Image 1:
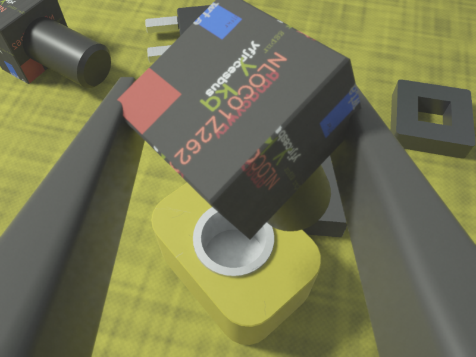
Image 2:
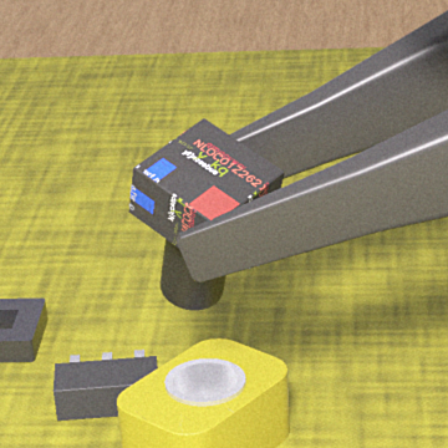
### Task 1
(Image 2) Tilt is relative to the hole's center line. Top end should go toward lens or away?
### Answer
away
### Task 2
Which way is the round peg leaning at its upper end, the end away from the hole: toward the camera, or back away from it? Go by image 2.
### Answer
Toward the camera
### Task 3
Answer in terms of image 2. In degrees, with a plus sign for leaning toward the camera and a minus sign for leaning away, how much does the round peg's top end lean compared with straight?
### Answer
+20°
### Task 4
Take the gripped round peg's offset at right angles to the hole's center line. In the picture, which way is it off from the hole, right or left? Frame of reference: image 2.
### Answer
left
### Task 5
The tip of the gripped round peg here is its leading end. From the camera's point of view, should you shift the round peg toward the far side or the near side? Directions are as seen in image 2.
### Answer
The near side
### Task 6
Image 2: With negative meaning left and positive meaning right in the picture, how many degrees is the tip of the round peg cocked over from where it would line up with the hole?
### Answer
-8°
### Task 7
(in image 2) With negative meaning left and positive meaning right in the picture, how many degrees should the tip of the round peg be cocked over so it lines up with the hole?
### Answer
8°
